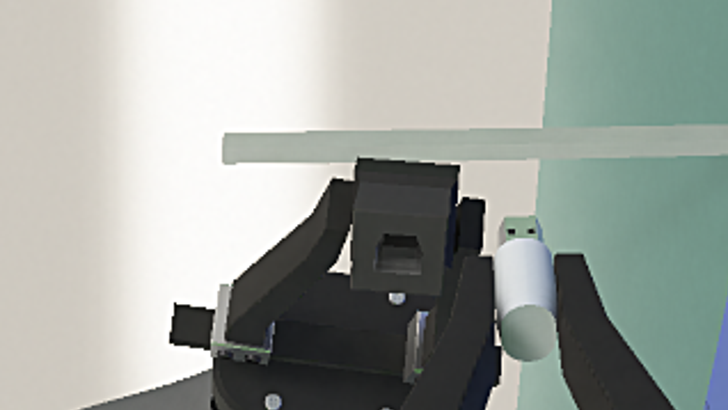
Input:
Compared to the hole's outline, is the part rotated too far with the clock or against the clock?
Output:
against
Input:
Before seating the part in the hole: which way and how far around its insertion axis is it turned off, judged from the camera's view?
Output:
counterclockwise 6°
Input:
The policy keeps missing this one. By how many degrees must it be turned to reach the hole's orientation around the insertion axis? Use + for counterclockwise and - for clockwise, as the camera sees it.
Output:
-6°
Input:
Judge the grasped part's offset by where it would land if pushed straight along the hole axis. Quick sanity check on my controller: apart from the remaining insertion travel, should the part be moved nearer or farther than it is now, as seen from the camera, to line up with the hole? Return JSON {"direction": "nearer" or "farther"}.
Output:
{"direction": "farther"}
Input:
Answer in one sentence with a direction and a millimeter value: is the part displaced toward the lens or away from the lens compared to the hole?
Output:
It is displaced 6.8 mm toward the lens.
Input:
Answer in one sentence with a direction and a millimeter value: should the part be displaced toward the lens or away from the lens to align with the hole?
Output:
It should be displaced 6.8 mm away from the lens.
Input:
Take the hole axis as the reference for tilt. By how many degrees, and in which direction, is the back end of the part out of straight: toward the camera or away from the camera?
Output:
5°, away from the camera
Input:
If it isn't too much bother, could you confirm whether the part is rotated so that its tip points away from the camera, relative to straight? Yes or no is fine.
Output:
No
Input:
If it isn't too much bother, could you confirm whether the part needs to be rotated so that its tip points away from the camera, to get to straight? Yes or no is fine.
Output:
Yes
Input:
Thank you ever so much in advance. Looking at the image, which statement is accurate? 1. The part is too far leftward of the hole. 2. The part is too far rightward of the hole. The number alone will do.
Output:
2
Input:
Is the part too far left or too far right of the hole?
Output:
right
